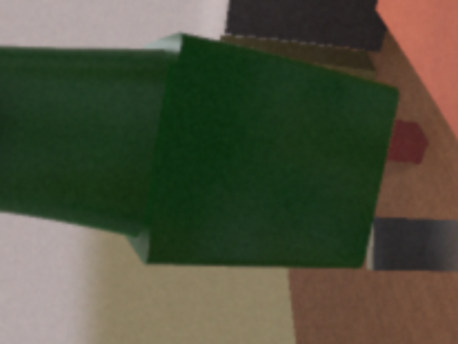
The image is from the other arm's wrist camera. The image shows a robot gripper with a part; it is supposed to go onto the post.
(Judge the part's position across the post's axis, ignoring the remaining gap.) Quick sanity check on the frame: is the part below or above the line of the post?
Above
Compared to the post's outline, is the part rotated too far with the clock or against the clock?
with
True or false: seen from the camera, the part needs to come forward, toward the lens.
False
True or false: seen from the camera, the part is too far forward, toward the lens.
True
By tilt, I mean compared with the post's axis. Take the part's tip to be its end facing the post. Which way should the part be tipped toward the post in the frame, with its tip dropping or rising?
rising
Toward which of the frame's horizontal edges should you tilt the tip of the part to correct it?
Toward the top edge
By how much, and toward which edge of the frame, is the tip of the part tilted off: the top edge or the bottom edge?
2.9° toward the bottom edge
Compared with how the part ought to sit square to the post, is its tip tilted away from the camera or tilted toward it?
Away from the camera
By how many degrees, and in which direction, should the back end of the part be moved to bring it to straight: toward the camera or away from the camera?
26.2°, away from the camera
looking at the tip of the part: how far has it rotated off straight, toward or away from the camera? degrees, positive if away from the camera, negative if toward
+26.2°
